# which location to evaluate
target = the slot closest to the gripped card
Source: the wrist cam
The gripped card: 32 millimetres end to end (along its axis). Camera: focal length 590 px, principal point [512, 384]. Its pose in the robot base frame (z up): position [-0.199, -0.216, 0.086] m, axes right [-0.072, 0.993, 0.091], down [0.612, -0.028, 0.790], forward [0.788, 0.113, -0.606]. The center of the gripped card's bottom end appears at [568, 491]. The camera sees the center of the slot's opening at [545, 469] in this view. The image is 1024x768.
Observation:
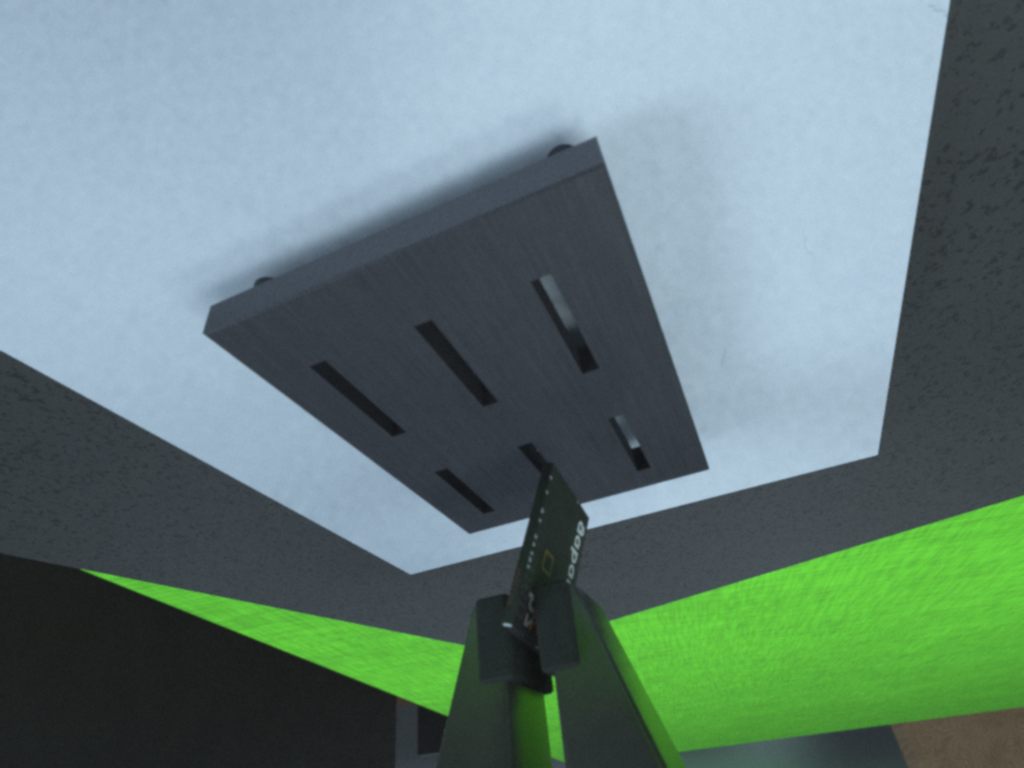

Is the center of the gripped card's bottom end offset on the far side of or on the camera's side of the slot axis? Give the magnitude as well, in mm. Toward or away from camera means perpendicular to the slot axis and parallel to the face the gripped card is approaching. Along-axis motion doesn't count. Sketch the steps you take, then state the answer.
Leading end at [568, 491], slot at [545, 469]
Gap along the axis ≈ 7.3 mm
Pushed straight in, it lands at [563, 461]
Its miss has a component of 5.6 px towards the camera
Scale that way ≈ 2.2 px/mm
Offset = 5.6 / 2.2 = 2.5 mm
=> 2.5 mm to the camera's side

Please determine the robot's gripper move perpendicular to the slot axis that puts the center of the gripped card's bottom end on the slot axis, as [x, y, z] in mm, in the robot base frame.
[3.3, -3.6, 0.0]

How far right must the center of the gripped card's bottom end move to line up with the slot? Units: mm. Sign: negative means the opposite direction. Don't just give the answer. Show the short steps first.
Leading end at [568, 491], slot at [545, 469]
Gap along the axis ≈ 7.3 mm
Pushed straight in, it lands at [563, 461]
Its miss has a component of 18.8 px right
Scale that way ≈ 4.5 px/mm
Offset = 18.8 / 4.5 = 4.2 mm
=> -4.2

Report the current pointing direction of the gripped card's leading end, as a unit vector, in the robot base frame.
[-0.07, 0.34, -0.94]

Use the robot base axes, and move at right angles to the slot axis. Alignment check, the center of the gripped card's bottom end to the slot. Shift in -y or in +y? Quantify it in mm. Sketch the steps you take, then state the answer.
Move right ≈ -4.2 mm, along [-0.20, 0.98, 0.00]
Move away from the camera ≈ 2.5 mm, along [0.98, 0.20, 0.00]
y: -4.2 × 0.98 + 2.5 × 0.2 = -3.6 mm
=> 3.6 mm -y

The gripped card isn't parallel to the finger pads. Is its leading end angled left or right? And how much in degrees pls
20° right

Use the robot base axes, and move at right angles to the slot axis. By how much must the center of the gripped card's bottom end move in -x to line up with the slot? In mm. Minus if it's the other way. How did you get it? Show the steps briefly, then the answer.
Move right ≈ -4.2 mm, along [-0.20, 0.98, 0.00]
Move away from the camera ≈ 2.5 mm, along [0.98, 0.20, 0.00]
x: -4.2 × -0.2 + 2.5 × 0.98 = 3.3 mm
=> -3.3
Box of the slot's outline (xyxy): [517, 442, 570, 493]
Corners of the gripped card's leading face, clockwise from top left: [544, 461], [553, 462], [589, 517], [580, 516]
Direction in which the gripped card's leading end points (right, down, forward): [0.26, -0.79, 0.55]
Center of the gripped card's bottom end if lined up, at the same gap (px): [549, 499]
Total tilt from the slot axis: 20°
